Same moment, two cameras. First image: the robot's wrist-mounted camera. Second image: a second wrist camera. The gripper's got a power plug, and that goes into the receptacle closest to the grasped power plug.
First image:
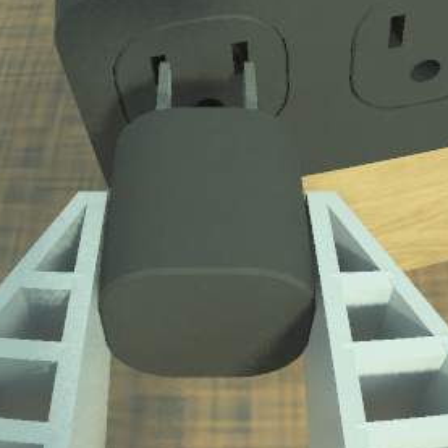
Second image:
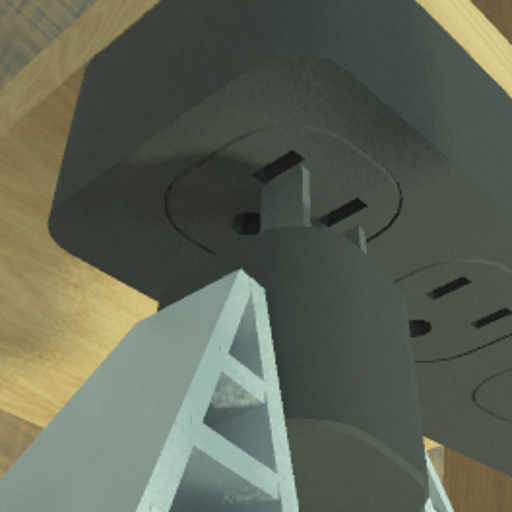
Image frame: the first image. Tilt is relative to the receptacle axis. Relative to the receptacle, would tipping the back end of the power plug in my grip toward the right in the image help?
Yes
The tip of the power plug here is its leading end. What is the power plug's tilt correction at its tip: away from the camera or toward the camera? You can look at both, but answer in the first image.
The tip needs 7° toward the camera.
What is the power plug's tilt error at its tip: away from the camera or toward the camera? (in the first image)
The tip is off by 7° away from the camera.
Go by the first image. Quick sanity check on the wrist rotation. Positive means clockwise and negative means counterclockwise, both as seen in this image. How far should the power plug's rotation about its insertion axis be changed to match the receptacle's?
-6°
